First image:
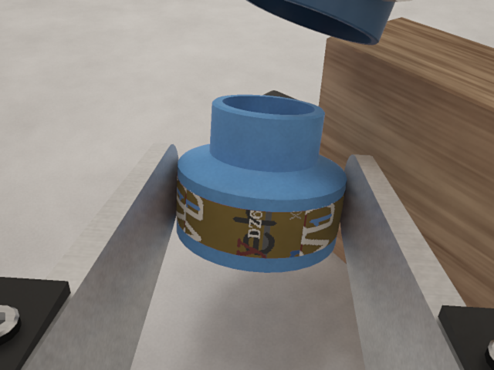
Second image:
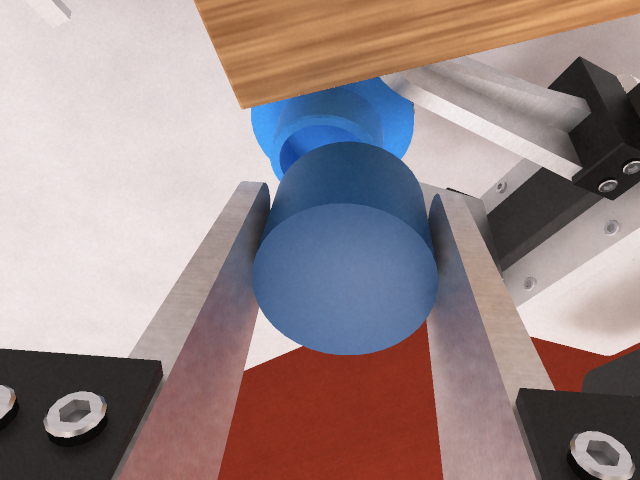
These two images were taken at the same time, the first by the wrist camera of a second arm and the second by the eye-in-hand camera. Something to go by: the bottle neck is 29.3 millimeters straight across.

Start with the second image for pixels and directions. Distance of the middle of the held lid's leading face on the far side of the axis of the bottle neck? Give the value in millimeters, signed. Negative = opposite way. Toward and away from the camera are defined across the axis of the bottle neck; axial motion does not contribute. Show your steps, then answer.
The second image: leading end at (349,211), bottle neck at (325,163)
The first image: leading end at (307,19), bottle neck at (268,104)
Let g be the gap along the axis, d the offset away from the second image's camera, and s the offset to the right in the second image
s ≈ 7.3 mm
In the second image it looks 9.7 mm out along the axis: 0.63 g + 0.78 d - 0.03 s = 9.7
In the first image it looks 19.9 mm out along the axis: 0.98 g - 0.07 d - 0.16 s = 19.9
Solving: g = 21.2 mm, d = -4.4 mm
Answer: -4.4

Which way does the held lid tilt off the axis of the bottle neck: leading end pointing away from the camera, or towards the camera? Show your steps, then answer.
Leading end at (349,211)
20 mm back along its center line: (345,260)
If it were straight, that would be at (341,279)
The difference has a component of 17.2 px towards the camera
At about 3.26 px/mm, that's 17.2 / 3.26 = 5.3 mm
Its tail end leans asin(5.3 / 20) = 15° that way, so its leading end points away from the camera
Answer: Away
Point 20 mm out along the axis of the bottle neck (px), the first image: (276,22)
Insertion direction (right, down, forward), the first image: [-0.09, 0.93, 0.36]
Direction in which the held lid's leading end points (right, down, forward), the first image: [-0.33, 0.91, 0.26]
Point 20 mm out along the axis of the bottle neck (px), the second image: (316,217)
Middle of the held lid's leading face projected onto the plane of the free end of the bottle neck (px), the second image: (355,154)
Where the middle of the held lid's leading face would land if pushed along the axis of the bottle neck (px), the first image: (295,110)

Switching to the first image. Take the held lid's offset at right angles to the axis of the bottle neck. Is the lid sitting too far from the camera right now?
No

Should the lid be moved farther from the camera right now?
Yes
